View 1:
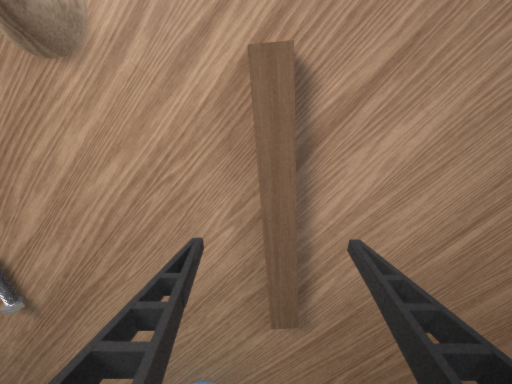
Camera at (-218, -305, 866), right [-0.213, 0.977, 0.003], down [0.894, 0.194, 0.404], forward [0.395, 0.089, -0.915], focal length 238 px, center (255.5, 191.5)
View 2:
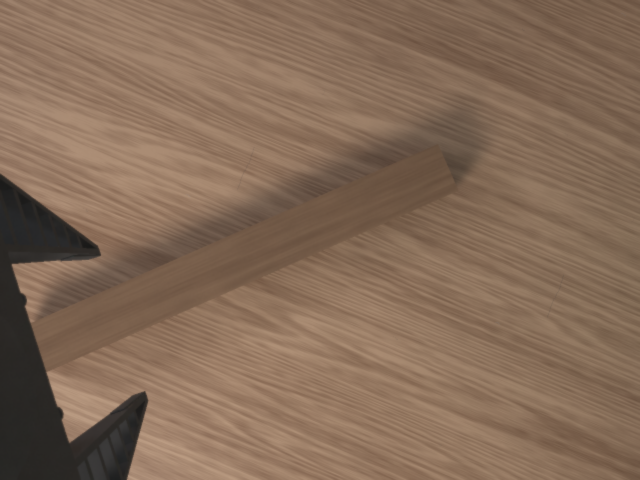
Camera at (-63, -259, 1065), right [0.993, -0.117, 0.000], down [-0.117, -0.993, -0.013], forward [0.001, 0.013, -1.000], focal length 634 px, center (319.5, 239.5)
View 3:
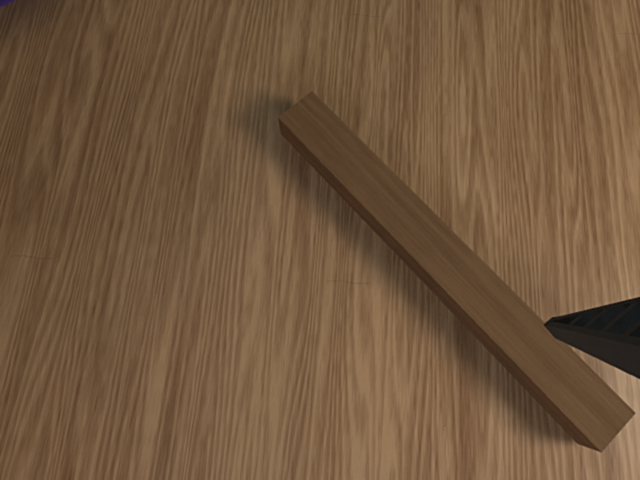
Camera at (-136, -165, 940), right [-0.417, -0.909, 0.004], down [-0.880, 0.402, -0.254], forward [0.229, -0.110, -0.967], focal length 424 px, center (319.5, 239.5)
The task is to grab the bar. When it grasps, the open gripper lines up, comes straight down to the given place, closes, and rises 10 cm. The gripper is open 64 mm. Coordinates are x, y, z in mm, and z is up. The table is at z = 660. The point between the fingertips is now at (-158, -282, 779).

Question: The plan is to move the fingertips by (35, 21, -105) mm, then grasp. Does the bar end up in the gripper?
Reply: Yes.

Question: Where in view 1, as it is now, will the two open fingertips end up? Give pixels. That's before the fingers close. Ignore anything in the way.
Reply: (244, 209) and (315, 210)
